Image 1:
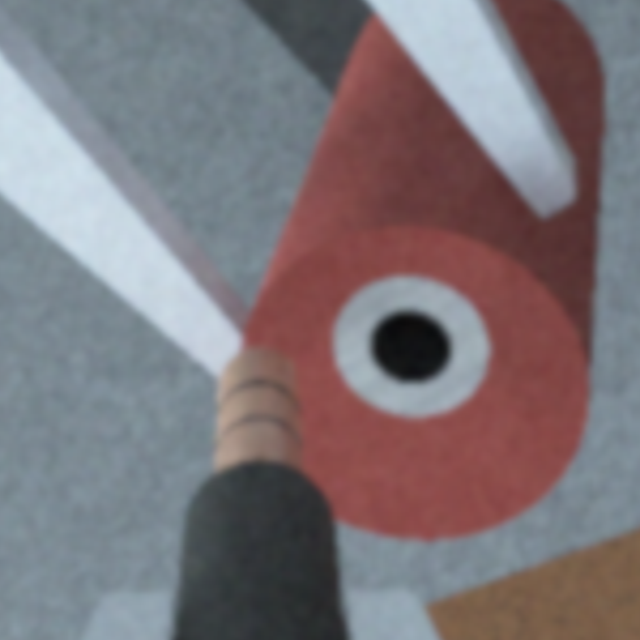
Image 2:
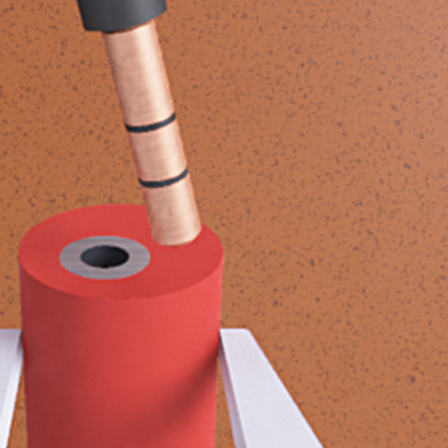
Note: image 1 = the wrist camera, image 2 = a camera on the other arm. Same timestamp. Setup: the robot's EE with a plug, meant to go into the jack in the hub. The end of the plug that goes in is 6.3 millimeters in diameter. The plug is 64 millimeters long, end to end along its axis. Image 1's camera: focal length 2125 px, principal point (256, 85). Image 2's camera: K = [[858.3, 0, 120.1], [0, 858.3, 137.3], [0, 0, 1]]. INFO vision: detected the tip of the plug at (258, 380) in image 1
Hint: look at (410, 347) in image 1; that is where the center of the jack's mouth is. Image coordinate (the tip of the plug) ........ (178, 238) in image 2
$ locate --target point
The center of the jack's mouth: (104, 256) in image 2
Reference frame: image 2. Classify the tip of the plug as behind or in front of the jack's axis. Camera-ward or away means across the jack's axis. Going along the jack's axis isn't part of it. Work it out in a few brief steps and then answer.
Image 2: leading end at (178, 238), jack at (104, 256)
Image 1: leading end at (258, 380), jack at (410, 347)
Let g be the gap along the axis, d the offset away from image 2's camera, and s the offset to the right in image 2
s ≈ 9.8 mm
In image 2 it looks 2.3 mm out along the axis: 0.88 g + 0.47 d - 0.02 s = 2.3
In image 1 it looks -11.2 mm across the axis (right is positive): 0.72 d - 0.69 s = -11.2
Solving: g = 6.1 mm, d = -6.2 mm
Answer: In front
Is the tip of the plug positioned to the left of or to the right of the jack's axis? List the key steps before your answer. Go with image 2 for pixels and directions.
Leading end at (178, 238), jack at (104, 256)
Gap along the axis ≈ 6.0 mm
Pushed straight in, it lands at (177, 279)
Its miss has a component of 72.5 px to the right
Scale that way ≈ 7.38 px/mm
Offset = 72.5 / 7.38 = 9.8 mm
Answer: Right
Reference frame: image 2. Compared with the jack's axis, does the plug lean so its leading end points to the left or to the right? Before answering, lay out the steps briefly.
Leading end at (178, 238)
30 mm back along its center line: (125, 17)
If it were straight, that would be at (184, 9)
The difference has a component of 59.1 px to the left
At about 8.52 px/mm, that's 59.1 / 8.52 = 6.9 mm
Its back end leans asin(6.9 / 30) = 13° that way, so its leading end points to the right
Answer: Right
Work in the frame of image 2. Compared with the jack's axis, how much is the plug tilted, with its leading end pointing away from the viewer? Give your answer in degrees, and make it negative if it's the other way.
2
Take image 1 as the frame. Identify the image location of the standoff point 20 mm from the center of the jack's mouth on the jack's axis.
(381, 472)
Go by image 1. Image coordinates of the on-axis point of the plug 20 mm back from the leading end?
(259, 475)
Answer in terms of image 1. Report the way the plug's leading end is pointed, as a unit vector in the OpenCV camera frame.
[0.00, -0.20, 0.98]
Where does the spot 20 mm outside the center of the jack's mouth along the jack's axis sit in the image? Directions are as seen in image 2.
(104, 120)
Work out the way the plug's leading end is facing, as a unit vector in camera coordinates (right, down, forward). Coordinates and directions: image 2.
[0.23, 0.91, 0.36]
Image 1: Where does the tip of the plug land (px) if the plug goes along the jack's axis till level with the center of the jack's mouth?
(271, 346)
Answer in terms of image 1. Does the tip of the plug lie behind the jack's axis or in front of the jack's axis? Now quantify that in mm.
3.7 mm behind
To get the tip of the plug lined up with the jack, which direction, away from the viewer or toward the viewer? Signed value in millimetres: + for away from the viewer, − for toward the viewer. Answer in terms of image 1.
-3.7
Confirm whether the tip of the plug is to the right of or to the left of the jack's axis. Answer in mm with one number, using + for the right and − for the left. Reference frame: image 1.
-10.9
